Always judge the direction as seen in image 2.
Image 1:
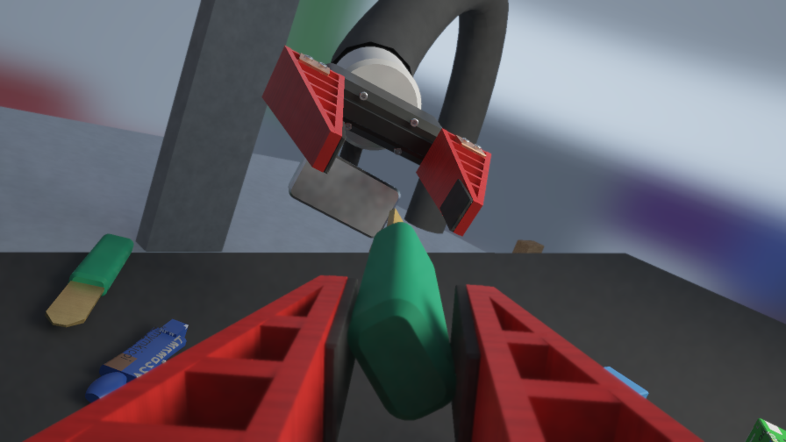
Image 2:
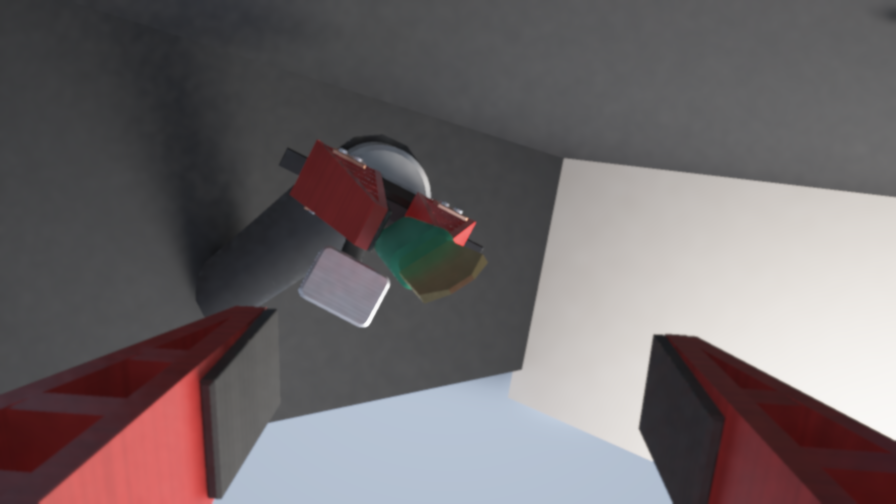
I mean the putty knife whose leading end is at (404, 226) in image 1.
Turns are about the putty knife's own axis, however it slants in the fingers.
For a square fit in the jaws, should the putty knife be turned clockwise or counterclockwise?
counterclockwise

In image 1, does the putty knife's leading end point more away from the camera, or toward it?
away
